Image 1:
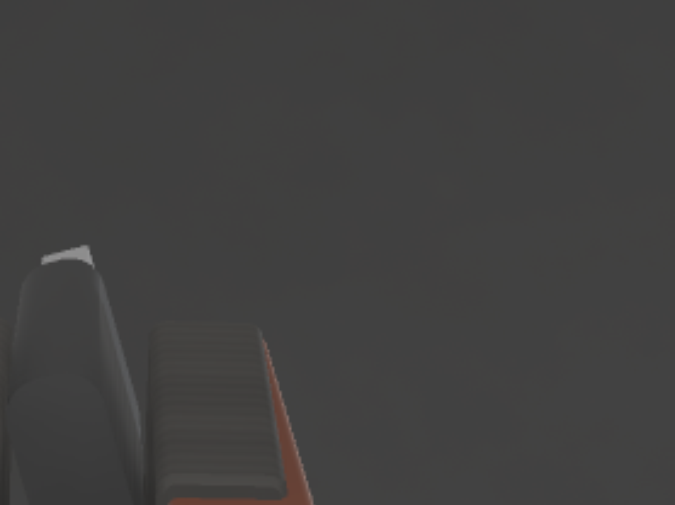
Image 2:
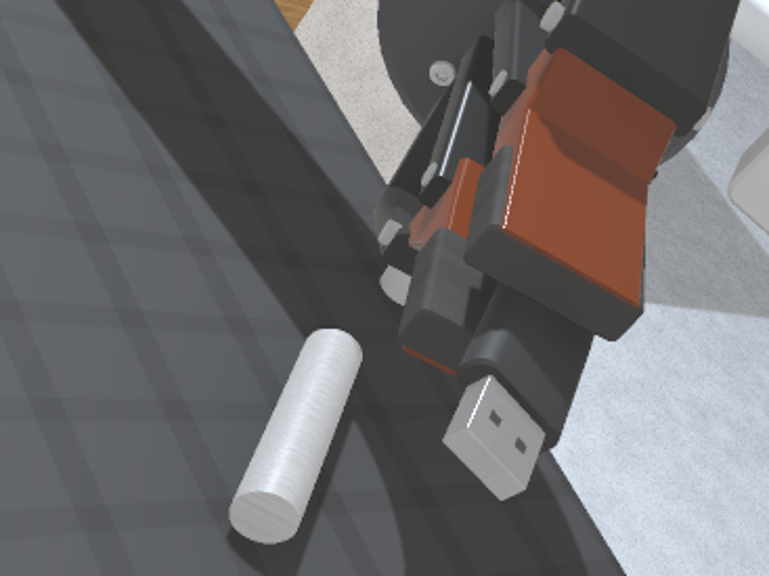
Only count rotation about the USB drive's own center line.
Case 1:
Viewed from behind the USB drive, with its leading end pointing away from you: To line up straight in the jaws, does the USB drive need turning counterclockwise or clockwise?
clockwise
